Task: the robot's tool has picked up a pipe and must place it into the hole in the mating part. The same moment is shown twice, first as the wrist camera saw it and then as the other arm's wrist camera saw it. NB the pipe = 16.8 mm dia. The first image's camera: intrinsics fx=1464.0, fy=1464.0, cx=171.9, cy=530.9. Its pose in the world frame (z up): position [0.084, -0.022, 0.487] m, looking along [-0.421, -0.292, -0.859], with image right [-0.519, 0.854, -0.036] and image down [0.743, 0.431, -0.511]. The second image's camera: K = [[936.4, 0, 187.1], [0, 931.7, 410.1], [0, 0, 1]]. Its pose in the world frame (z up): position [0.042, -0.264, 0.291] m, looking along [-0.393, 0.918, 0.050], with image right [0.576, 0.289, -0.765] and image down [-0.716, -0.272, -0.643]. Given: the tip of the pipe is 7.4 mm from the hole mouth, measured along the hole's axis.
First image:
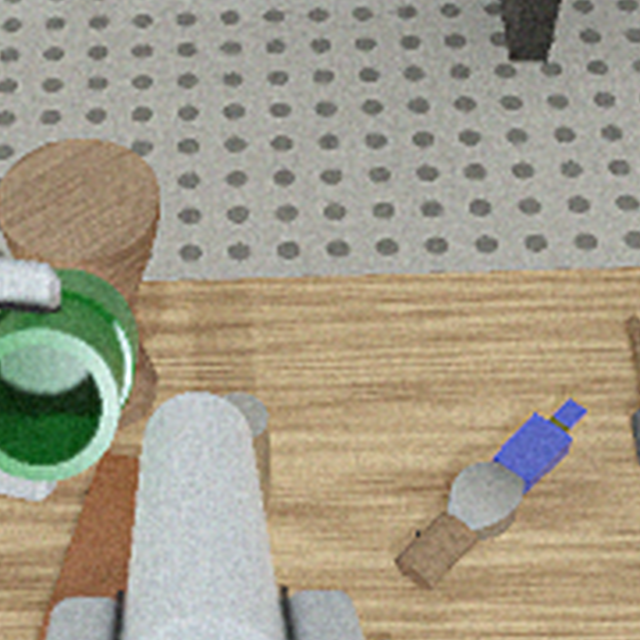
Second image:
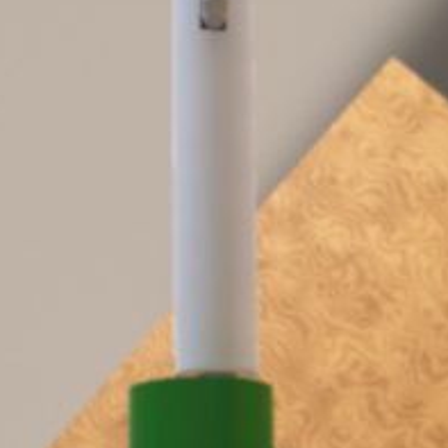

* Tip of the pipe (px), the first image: [197, 445]
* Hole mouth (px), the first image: [40, 406]
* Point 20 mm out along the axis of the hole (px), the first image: [27, 440]
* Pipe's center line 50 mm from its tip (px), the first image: [200, 555]
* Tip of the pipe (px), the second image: [216, 375]
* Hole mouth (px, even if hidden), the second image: [200, 389]
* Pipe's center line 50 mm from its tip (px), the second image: [213, 138]
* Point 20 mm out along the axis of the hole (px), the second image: [199, 277]
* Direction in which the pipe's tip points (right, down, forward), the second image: [0.01, 0.99, -0.16]
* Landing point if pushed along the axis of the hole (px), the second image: [217, 411]
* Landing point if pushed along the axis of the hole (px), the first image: [196, 433]

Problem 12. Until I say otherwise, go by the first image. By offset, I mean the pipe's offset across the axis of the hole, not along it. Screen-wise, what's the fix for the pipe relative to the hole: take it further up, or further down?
Take it further up on the screen.

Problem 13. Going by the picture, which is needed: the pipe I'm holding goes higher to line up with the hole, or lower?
higher

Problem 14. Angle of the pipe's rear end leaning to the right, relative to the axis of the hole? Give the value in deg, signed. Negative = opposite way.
0.0
